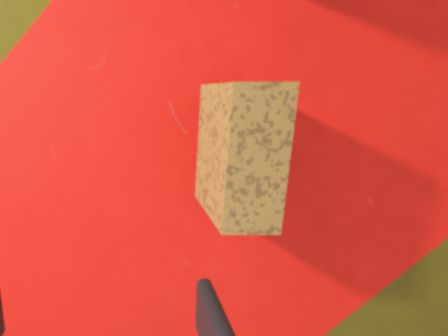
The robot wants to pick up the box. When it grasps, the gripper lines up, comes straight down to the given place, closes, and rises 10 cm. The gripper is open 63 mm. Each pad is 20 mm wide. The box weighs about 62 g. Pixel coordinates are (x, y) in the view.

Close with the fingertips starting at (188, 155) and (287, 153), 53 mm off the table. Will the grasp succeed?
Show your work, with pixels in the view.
Way in: clear.
The fingers overlap it by 26 mm from their tips.
Width at the pads: 35 mm
Once gripped, the pads press on it head-on.
Weight: about 62 g
Center of mass: (236, 150), 1 mm horizontally from the middle of where it's gripped
The pads can hold that.
Answer: Yes
